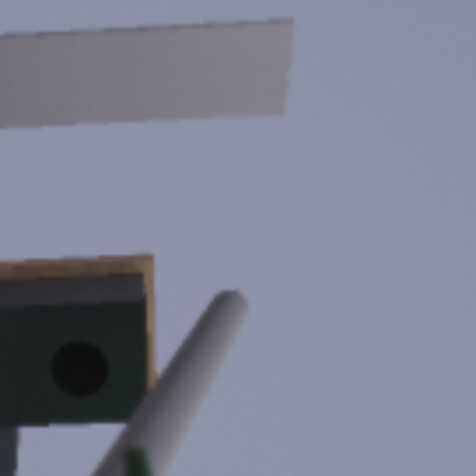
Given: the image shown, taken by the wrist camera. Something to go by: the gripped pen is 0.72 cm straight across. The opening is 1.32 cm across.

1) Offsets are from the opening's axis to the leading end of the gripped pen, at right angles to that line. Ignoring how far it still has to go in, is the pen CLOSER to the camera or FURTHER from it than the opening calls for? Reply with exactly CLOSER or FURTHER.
CLOSER
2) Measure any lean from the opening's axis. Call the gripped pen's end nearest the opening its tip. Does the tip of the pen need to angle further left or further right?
Further left
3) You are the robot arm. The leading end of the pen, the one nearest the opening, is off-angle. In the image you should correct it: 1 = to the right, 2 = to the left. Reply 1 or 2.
2
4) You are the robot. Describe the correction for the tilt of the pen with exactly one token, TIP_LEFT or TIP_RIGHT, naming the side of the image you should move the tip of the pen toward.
TIP_LEFT
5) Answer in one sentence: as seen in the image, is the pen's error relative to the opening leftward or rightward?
Its error is rightward.
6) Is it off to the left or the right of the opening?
right
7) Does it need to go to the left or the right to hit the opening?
left
